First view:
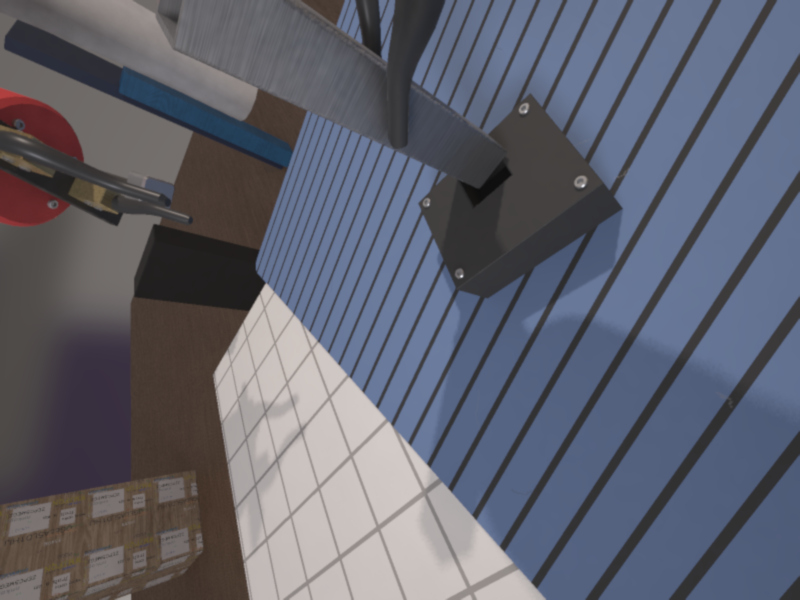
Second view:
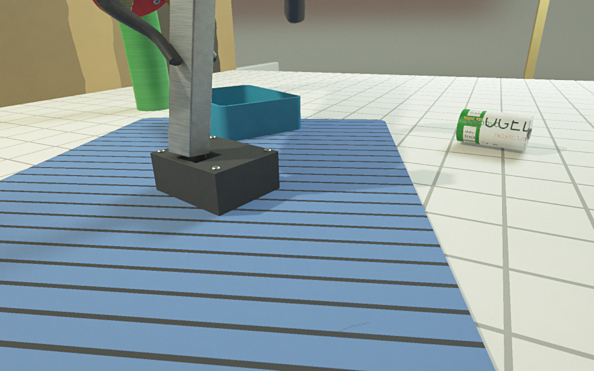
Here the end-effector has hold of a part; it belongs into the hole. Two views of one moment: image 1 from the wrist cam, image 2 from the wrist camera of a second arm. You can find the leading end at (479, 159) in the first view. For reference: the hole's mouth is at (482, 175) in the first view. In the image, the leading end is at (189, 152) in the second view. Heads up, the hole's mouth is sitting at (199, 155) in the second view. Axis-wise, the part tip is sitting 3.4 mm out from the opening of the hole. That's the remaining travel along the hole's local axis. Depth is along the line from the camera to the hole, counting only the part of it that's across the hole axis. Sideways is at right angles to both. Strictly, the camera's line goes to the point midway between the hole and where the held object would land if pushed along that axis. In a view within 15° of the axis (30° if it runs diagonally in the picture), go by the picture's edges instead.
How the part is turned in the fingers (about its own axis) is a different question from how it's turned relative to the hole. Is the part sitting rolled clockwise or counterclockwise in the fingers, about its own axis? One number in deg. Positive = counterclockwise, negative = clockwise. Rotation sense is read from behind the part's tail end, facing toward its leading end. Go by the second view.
11.0
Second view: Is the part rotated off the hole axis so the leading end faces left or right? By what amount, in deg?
Left, 8.5°
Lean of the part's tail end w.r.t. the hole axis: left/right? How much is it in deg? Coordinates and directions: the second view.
Right, 8.5°
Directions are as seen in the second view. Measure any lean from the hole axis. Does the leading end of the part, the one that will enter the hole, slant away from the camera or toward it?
toward
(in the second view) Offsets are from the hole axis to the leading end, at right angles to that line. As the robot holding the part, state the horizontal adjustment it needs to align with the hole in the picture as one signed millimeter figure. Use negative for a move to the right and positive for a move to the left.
-7 mm
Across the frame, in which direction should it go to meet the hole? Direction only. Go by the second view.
right
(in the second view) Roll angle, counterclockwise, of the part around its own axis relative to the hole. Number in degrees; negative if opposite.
11.2
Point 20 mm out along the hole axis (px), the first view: (457, 157)
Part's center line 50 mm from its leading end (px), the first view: (410, 119)
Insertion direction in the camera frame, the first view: [0.69, 0.14, 0.71]
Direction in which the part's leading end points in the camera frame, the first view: [0.67, -0.01, 0.74]
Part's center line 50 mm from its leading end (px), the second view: (191, 77)
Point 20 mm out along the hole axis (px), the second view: (196, 127)
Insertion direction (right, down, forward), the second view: [0.02, 0.92, 0.38]
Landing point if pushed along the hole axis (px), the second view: (189, 156)
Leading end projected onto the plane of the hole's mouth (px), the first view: (483, 162)
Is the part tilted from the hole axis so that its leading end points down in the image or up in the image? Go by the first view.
Up
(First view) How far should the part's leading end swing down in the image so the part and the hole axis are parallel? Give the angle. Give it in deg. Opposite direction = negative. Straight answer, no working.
4.6
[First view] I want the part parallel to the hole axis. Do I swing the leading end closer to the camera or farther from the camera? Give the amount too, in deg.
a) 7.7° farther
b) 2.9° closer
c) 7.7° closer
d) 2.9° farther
c
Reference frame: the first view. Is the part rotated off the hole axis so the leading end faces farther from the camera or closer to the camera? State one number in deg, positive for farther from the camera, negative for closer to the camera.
7.7
